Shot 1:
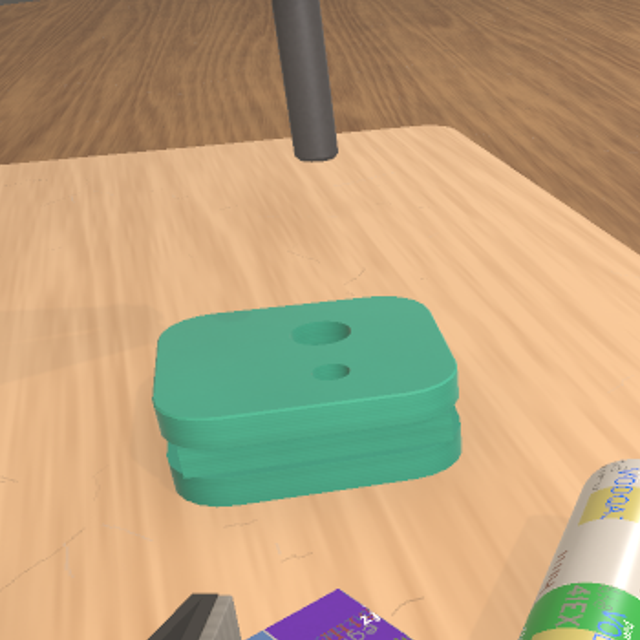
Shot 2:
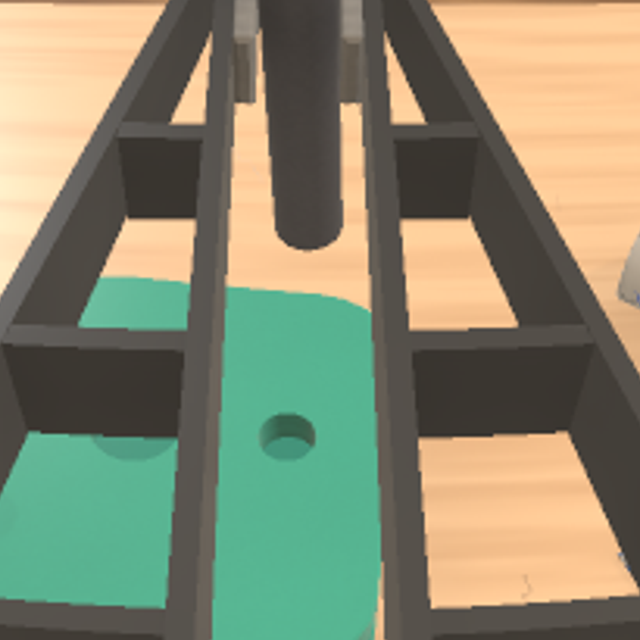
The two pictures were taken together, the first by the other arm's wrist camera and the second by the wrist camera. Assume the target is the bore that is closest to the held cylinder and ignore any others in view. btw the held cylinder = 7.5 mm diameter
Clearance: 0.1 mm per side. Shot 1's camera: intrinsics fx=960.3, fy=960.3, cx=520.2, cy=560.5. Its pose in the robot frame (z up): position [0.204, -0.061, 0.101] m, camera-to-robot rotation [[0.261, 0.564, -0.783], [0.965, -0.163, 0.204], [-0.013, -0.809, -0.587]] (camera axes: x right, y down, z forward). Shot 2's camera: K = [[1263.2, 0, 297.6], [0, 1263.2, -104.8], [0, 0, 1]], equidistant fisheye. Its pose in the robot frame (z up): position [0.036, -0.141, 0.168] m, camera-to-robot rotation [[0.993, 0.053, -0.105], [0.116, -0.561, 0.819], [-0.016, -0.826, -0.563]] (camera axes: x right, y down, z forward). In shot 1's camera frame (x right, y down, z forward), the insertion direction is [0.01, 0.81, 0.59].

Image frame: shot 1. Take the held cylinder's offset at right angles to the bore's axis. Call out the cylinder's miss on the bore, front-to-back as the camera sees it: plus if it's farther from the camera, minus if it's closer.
-2.9 mm
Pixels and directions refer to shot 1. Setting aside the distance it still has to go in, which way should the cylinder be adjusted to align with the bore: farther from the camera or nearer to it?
Farther
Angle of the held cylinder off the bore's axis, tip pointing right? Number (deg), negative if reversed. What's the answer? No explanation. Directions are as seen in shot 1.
0
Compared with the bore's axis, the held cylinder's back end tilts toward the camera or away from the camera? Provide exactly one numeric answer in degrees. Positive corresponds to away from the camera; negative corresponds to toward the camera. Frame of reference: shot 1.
1
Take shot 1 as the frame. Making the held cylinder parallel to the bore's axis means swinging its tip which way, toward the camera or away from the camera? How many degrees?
away, 1°
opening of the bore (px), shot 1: (330, 371)
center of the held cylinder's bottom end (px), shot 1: (317, 158)
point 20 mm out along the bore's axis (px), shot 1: (317, 273)
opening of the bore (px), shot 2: (287, 436)
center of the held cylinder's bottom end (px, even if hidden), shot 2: (309, 228)
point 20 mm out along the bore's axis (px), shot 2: (283, 353)
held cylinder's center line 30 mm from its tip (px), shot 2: (299, 23)
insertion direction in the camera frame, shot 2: [0.02, 0.83, 0.56]
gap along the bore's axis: 41.1 mm
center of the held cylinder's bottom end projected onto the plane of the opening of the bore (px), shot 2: (312, 422)
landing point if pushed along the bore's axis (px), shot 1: (345, 376)
